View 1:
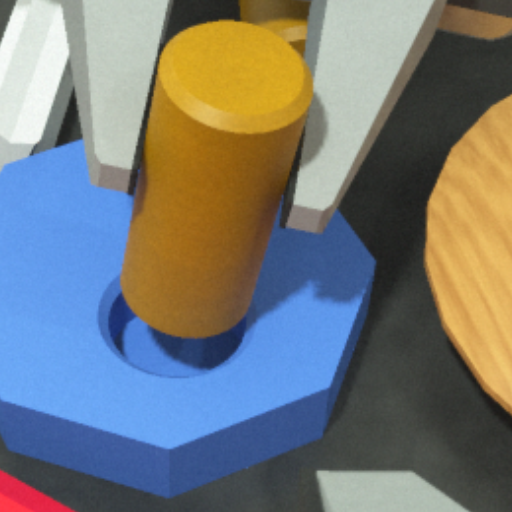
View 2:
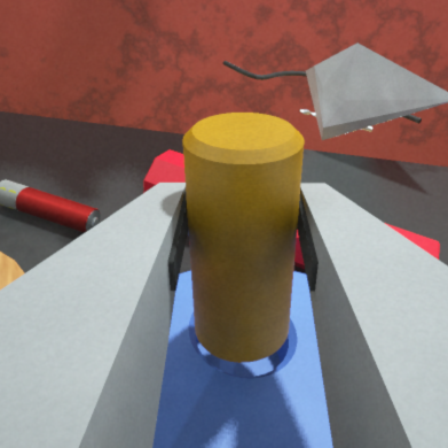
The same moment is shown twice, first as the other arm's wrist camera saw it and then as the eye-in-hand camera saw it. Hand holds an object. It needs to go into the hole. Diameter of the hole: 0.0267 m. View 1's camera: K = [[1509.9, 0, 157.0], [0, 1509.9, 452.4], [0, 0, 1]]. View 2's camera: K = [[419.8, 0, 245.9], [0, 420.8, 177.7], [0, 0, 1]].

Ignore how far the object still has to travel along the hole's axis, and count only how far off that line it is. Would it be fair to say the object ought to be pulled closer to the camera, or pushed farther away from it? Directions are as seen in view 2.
pushed
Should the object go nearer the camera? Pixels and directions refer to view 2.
No
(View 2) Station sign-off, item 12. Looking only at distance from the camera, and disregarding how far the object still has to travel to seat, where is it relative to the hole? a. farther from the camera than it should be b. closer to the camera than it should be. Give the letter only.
b
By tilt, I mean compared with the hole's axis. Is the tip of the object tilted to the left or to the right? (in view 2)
The tip is tilted to the right.
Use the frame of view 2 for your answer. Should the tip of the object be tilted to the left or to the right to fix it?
The tip should be tilted to the left.
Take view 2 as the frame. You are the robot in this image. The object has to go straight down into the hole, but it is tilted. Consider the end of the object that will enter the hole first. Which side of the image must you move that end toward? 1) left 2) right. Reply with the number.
1
